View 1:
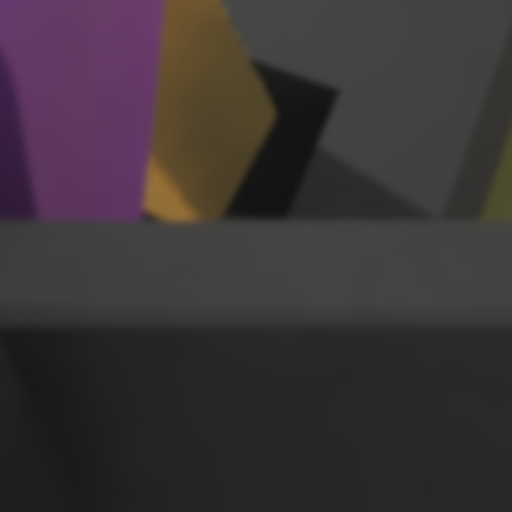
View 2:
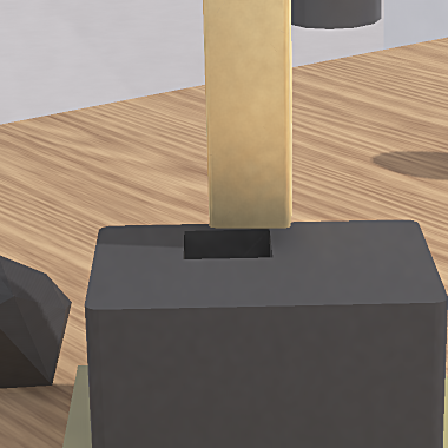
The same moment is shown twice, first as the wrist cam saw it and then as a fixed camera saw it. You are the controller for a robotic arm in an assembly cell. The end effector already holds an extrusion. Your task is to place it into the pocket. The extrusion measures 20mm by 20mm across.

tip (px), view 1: x=186, y=146
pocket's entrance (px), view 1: x=248, y=135
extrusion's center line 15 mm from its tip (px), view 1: x=164, y=114
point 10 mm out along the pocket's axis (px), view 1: x=235, y=117
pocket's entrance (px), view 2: x=227, y=243
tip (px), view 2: x=251, y=213
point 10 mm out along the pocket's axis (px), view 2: x=226, y=205
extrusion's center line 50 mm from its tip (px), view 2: x=248, y=16
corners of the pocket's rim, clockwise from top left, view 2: x=184, y=231, x=269, y=229, x=272, y=257, x=183, y=259
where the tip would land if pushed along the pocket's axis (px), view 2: x=251, y=236
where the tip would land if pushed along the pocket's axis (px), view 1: x=196, y=156
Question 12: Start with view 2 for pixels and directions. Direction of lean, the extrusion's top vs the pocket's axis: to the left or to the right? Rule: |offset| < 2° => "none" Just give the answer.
none
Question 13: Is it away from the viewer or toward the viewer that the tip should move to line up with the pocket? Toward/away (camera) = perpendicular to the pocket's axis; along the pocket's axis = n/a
toward
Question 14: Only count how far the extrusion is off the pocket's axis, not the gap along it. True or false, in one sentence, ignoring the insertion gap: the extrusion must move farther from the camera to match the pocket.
False, it must not move farther from the camera.
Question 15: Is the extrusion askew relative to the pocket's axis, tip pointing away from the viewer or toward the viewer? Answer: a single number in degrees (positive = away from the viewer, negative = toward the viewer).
+3
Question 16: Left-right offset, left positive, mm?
-6.1 mm
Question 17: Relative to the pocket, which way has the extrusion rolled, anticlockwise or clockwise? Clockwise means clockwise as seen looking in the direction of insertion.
clockwise
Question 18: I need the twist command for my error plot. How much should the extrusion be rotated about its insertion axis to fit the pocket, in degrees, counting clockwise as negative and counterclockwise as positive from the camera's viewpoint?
5°
